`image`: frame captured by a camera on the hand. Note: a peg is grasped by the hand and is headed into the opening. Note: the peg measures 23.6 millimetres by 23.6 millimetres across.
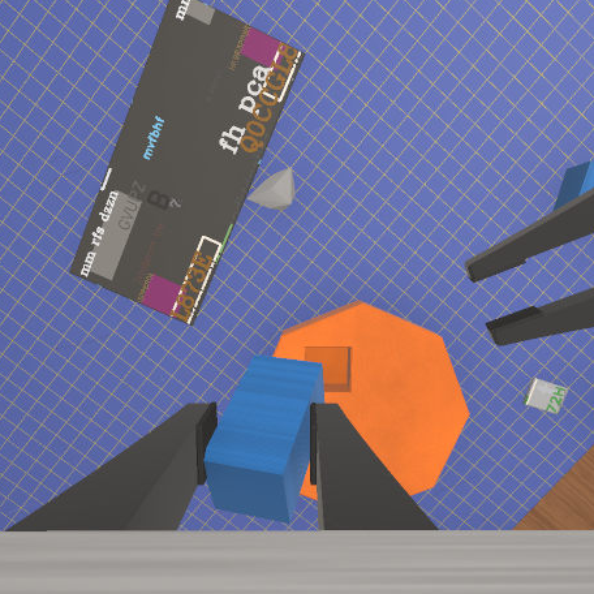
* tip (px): (290, 384)
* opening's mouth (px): (327, 370)
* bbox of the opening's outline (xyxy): [304, 347, 350, 392]
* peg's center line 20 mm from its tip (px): (273, 427)
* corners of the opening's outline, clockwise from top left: (305, 347), (350, 348), (349, 392), (304, 392)
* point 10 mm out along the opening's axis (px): (328, 374)
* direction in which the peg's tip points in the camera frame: [0.24, -0.64, 0.73]
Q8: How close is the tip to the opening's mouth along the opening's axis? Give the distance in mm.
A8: Hard to tell from nearly end-on: roughly 74 to 102 mm. A side view would help.
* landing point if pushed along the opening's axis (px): (296, 342)
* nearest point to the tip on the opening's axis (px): (338, 425)
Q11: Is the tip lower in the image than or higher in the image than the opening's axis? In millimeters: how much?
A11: higher, 15 mm
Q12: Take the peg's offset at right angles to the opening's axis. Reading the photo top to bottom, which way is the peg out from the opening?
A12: Toward the top
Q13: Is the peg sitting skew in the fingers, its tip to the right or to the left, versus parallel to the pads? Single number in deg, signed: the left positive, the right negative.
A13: -15
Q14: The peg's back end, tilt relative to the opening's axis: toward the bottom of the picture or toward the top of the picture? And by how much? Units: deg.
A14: down, 30°
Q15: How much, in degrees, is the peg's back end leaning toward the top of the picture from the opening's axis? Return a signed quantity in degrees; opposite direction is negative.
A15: -30
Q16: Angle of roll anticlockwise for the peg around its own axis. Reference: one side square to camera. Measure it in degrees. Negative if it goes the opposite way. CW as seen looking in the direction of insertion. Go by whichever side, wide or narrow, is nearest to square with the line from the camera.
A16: 20
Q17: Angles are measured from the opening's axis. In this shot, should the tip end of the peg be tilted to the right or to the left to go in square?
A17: It should be tilted to the left.
